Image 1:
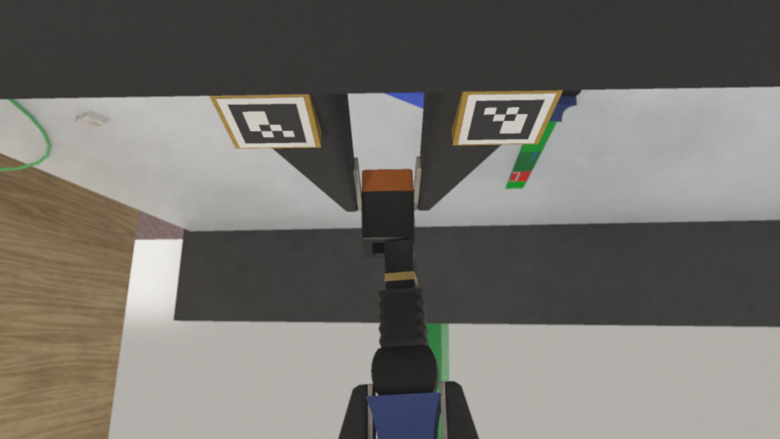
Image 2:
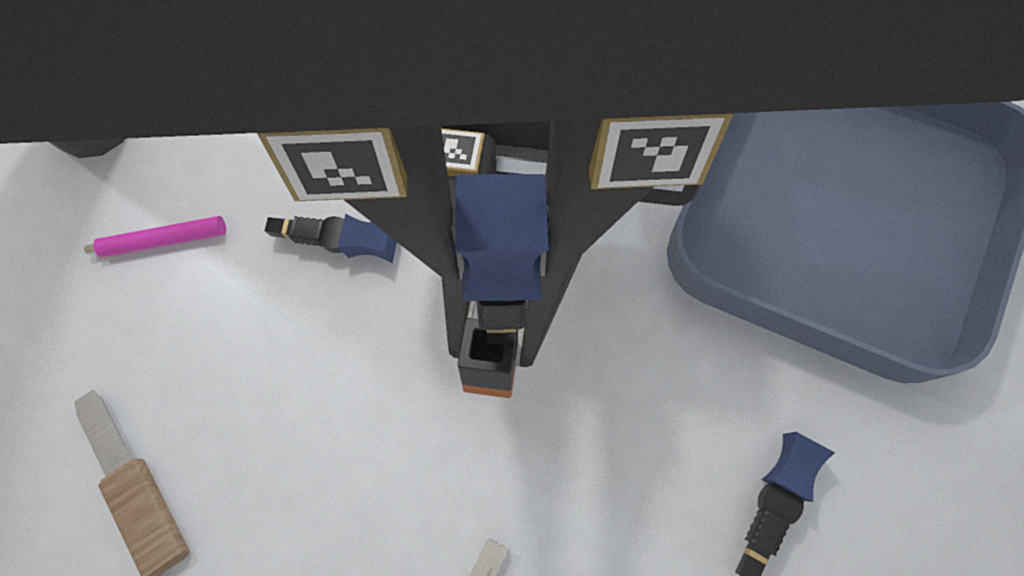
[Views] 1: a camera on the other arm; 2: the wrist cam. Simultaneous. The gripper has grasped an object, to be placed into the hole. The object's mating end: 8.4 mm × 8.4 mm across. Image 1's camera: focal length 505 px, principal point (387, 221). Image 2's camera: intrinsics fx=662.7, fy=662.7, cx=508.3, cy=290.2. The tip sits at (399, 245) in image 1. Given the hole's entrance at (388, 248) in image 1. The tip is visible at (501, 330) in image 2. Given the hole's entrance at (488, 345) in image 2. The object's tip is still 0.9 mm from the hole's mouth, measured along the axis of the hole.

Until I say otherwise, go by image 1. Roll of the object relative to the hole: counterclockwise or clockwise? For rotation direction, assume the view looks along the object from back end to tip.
Counterclockwise
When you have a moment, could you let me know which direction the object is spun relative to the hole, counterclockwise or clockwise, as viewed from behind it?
Counterclockwise
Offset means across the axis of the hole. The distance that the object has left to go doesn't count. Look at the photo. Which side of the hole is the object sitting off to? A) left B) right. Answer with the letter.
B
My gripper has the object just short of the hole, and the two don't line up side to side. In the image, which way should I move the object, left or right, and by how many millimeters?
Left, 3.5 mm
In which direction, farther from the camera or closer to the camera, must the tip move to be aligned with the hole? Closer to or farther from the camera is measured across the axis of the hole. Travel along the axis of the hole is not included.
Farther
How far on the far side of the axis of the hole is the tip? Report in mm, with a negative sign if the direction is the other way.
-4.6
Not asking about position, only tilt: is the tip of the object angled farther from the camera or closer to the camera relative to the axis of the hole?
Closer
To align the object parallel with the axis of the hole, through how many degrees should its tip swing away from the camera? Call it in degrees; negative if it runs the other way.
2
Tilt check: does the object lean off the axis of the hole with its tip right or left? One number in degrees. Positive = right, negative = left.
-1
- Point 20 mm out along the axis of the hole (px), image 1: (389, 312)
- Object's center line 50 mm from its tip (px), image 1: (408, 424)
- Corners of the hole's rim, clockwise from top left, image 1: (372, 243), (404, 242), (403, 254), (373, 254)
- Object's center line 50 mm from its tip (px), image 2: (501, 252)
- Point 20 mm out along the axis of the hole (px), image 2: (485, 317)
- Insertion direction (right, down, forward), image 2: [0.01, 0.45, 0.89]
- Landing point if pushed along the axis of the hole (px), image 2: (501, 332)
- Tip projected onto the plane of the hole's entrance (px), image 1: (399, 242)
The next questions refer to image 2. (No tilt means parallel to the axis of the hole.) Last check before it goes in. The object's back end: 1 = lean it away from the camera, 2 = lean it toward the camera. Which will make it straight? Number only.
1
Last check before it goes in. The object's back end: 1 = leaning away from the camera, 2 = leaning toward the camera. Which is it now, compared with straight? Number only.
2
